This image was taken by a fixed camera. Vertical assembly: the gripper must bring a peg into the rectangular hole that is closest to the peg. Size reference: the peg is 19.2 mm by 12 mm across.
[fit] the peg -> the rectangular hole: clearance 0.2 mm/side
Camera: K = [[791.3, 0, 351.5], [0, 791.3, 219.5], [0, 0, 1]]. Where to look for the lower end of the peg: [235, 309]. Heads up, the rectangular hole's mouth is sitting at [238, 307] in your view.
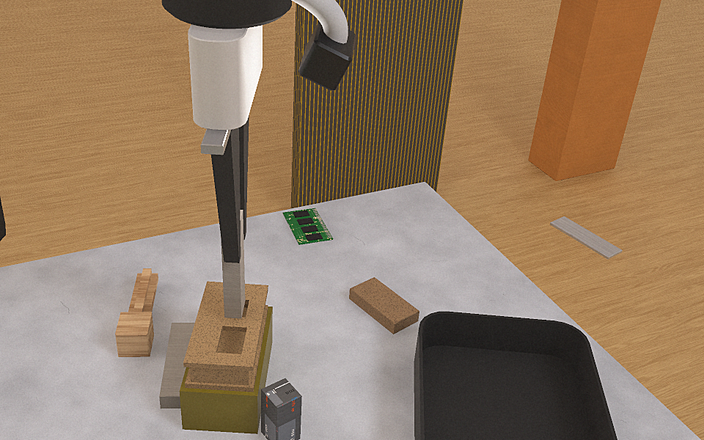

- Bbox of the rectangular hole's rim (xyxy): [228, 298, 249, 317]
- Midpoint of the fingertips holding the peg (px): [235, 249]
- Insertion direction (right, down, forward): [-0.06, 0.84, 0.54]
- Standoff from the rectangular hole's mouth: 3.5 mm
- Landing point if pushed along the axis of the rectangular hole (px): [235, 312]
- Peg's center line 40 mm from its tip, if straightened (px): [233, 263]
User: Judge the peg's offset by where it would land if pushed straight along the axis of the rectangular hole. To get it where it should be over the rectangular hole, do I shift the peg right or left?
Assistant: right
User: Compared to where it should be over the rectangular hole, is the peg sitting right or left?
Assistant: left
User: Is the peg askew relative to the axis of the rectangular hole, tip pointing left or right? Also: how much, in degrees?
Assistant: Right, 0.5°
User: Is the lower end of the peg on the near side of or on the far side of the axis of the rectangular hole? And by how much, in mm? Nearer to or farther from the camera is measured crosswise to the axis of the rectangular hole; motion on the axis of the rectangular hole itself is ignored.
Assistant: Near side, 5.4 mm
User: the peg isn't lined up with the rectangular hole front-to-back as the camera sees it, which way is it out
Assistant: forward, toward the camera
